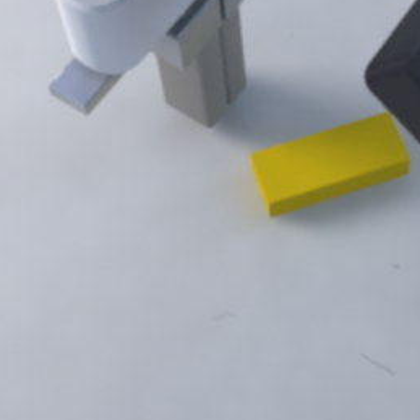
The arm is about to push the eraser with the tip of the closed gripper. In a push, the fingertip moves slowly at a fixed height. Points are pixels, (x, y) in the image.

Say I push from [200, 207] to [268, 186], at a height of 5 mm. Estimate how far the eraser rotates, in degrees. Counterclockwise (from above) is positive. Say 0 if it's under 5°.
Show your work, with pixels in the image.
In the image, it goes mostly right.
The center of mass is at [330, 164].
The push's line passes through the center of mass.
Pushing right, through the center of mass, slides it with almost no turn.
Answer: 0
